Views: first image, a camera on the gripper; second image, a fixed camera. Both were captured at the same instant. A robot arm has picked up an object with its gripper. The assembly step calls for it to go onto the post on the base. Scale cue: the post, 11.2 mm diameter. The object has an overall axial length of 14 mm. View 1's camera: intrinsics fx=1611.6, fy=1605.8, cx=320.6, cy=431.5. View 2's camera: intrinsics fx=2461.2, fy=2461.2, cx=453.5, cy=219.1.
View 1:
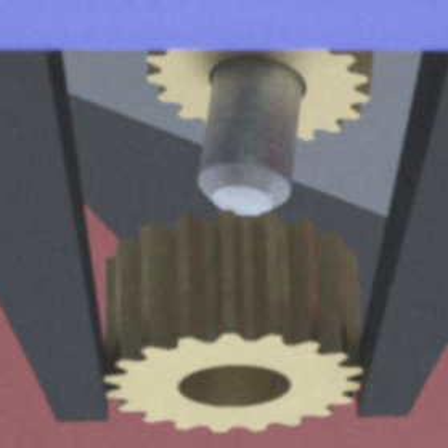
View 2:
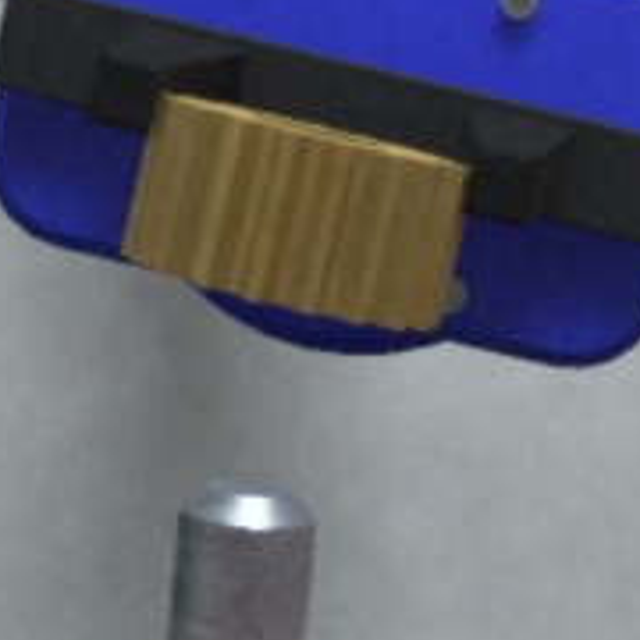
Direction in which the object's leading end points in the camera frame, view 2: [-0.24, 0.97, 0.06]
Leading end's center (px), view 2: (280, 289)
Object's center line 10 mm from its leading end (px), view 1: (233, 353)
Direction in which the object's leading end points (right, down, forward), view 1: [-0.04, -0.94, 0.35]
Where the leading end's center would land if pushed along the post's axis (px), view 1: (247, 150)
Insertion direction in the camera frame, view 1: [0.10, -0.93, 0.35]
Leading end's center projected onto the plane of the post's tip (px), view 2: (264, 464)

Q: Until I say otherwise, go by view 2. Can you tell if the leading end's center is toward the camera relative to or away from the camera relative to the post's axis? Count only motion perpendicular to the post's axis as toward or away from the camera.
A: Away

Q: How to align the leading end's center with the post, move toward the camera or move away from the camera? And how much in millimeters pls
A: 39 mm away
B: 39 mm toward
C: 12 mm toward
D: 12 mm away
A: C
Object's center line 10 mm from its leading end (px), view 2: (307, 176)

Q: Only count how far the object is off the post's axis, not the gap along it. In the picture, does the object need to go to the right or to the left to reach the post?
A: It needs to go to the left.

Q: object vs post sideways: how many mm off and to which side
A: 1 mm, right

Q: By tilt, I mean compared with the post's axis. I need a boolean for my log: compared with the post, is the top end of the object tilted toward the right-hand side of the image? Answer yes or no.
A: yes
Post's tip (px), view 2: (250, 488)
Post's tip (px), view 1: (242, 201)
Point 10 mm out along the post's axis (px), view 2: (261, 367)
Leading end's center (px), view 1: (231, 269)
